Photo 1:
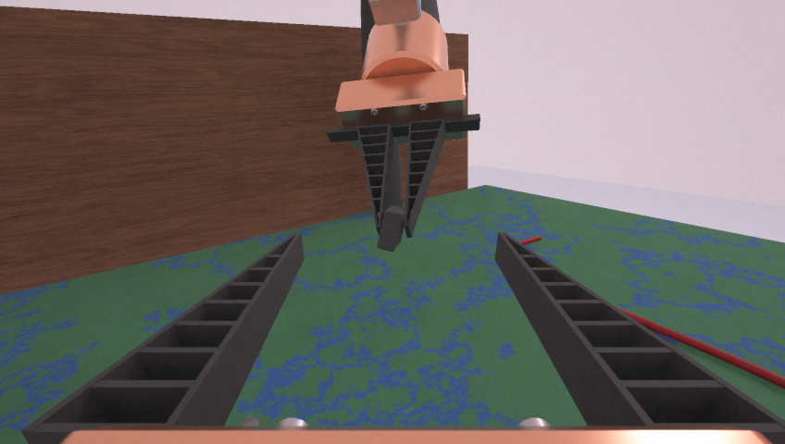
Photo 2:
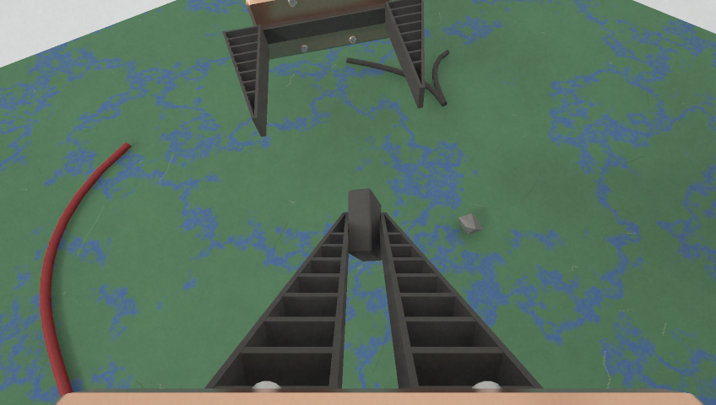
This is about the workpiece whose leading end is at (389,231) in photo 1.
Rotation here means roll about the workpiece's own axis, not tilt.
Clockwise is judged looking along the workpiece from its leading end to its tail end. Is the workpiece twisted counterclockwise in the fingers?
No
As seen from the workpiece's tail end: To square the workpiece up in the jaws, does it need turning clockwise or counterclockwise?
Clockwise
